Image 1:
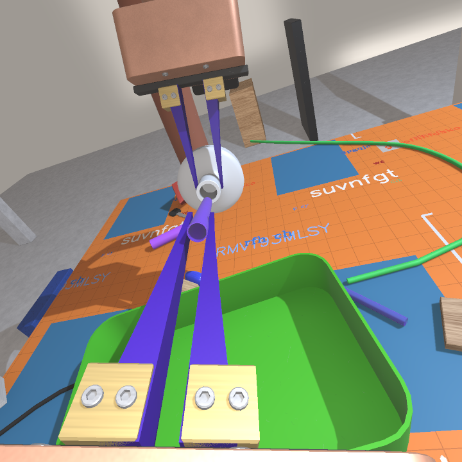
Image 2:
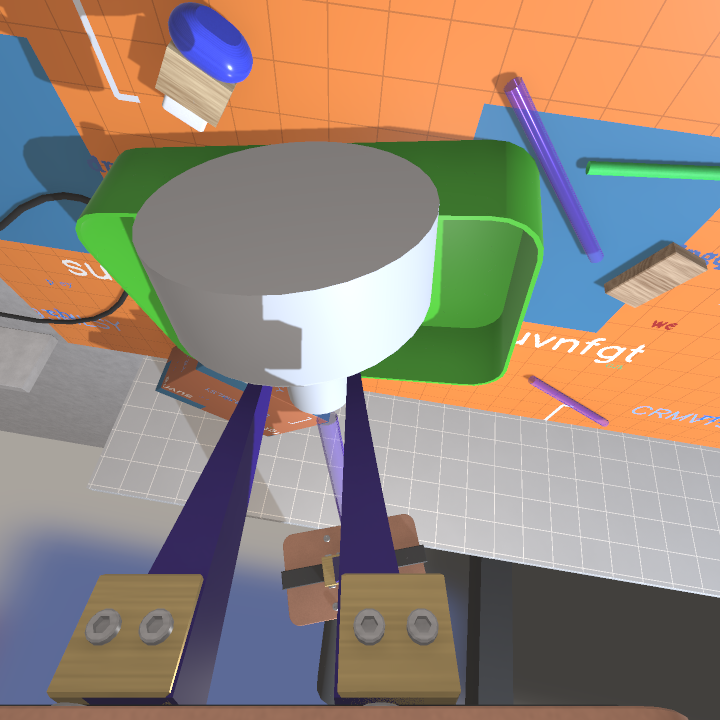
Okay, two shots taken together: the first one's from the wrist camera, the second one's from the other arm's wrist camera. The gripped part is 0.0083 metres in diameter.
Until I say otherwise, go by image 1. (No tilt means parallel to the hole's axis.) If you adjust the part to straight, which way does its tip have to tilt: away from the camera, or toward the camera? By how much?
Toward the camera, 11.0 degrees
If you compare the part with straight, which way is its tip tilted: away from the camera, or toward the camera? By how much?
Away from the camera, 11.0 degrees
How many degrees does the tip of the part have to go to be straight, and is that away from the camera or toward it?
11.0°, toward the camera
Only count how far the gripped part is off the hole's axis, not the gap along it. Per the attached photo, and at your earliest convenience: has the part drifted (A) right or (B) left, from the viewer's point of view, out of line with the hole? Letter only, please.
A
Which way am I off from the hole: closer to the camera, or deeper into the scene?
Deeper into the scene.
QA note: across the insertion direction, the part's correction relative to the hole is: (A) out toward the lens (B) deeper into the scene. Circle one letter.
A
